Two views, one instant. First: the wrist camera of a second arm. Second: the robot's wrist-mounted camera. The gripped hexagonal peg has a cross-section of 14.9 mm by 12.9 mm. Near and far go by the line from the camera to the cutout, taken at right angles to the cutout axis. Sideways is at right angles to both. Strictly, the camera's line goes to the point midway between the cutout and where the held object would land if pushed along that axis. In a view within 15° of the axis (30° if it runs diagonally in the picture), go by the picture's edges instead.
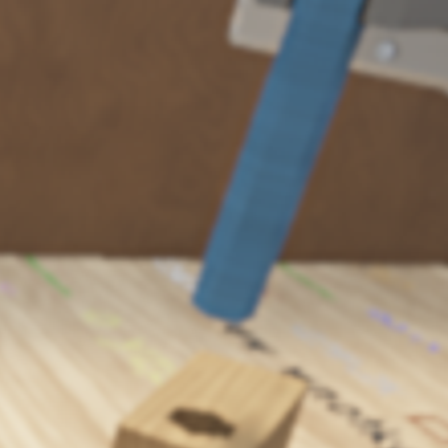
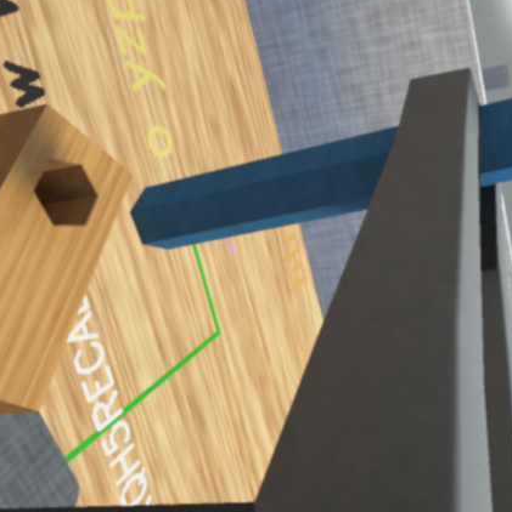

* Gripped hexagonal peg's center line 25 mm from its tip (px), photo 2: [250, 198]
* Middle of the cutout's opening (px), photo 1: [201, 421]
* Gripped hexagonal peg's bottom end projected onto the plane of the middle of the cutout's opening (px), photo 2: [68, 232]
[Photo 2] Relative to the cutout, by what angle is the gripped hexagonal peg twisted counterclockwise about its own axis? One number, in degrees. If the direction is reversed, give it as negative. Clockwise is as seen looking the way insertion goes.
-11
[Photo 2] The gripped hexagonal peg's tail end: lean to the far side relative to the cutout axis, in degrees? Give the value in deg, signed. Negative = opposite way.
-4
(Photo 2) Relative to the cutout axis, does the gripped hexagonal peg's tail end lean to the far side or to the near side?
Near side
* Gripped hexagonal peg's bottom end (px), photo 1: [220, 312]
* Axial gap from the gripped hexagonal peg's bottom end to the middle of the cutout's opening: 23.6 mm
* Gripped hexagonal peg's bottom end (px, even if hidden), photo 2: [155, 219]
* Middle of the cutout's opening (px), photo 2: [68, 193]
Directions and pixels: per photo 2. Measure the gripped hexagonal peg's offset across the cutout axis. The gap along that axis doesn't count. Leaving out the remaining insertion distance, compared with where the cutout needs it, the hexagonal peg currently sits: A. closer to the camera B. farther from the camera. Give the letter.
A
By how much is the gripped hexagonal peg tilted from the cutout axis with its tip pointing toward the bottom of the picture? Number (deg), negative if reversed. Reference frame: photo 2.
+3
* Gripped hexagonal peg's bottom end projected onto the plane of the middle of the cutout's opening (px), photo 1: [195, 405]
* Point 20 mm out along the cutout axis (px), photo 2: [140, 180]
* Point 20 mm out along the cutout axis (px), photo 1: [223, 341]
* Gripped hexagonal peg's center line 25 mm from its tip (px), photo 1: [259, 207]
